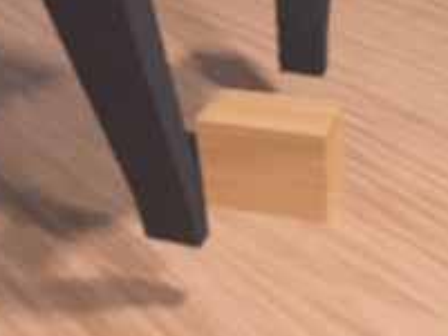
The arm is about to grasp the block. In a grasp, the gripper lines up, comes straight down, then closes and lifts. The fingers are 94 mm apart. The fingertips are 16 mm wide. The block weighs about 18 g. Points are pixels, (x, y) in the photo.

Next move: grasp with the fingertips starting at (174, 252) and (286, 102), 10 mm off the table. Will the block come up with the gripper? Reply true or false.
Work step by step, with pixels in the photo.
Way in: clear.
The fingers overlap it by 23 mm from their tips.
Width at the pads: 21 mm
Once gripped, the pads press on it head-on.
Weight: about 18 g
Center of mass: (272, 155), 13 mm horizontally from the middle of where it's gripped
The pads can hold that.
Answer: true
